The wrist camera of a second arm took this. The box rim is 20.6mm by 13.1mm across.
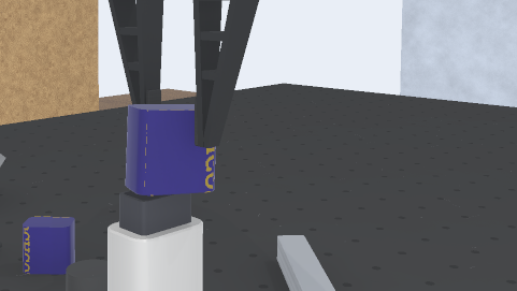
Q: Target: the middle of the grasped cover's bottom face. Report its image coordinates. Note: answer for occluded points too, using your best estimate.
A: [169, 188]
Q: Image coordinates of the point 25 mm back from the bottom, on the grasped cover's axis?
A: [172, 108]
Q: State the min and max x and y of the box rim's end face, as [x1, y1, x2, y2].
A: [116, 181, 194, 202]
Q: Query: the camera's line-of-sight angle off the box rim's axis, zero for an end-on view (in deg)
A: 74°
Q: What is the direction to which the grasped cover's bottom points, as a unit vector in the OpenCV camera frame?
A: [-0.04, 1.00, 0.01]
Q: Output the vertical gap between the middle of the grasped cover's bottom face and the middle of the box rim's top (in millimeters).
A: 1 mm
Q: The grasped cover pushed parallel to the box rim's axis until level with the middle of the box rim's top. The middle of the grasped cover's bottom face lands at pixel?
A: [169, 192]
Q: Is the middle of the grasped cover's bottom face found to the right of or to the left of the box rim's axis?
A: right
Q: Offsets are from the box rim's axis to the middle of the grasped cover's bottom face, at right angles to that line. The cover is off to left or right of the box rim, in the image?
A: Right
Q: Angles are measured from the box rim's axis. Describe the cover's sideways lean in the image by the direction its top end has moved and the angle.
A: Right, 2°
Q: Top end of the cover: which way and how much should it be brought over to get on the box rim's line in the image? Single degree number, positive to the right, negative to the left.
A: -2°
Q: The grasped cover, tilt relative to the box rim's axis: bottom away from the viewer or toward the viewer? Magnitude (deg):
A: toward, 3°
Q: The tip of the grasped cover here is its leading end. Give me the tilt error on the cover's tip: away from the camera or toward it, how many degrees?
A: Toward the camera, 3°
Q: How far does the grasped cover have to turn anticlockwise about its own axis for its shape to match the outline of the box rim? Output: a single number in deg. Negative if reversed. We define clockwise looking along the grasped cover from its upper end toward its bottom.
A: +21
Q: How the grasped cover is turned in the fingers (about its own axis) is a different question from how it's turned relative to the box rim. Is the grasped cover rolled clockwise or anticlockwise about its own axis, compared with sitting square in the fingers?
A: clockwise
